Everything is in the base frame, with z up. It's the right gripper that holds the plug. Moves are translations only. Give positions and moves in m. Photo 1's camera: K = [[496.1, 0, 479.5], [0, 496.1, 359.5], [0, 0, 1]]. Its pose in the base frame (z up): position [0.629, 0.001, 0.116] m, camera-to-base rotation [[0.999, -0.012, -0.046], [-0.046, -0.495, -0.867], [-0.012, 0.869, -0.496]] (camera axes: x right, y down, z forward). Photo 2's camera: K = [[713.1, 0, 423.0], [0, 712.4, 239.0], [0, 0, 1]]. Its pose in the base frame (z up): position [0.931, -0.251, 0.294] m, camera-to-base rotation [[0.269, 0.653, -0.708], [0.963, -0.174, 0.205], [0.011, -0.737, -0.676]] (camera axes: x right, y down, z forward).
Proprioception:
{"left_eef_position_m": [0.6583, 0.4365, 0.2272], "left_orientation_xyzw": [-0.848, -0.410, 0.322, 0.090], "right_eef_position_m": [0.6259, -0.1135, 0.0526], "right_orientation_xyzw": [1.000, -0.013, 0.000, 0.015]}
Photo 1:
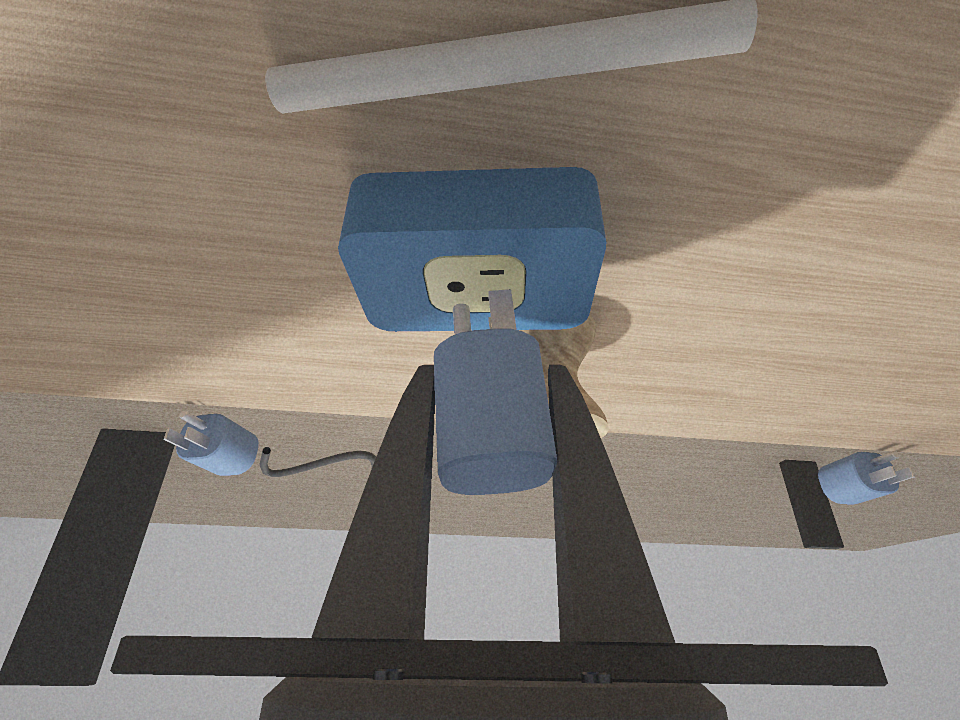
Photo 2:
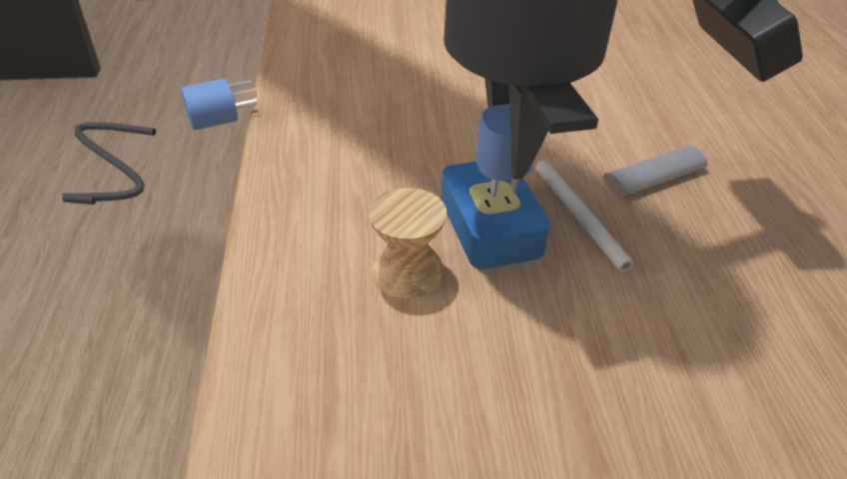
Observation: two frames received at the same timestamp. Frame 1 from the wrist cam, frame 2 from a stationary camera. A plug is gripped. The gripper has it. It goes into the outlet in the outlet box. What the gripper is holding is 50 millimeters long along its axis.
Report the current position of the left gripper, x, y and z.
[0.6583, 0.4365, 0.2272]
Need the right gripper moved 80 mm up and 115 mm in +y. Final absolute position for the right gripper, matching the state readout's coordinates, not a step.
[0.6259, 0.0015, 0.1326]
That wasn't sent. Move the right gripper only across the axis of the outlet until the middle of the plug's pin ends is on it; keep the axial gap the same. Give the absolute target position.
[0.6239, -0.1157, 0.0526]
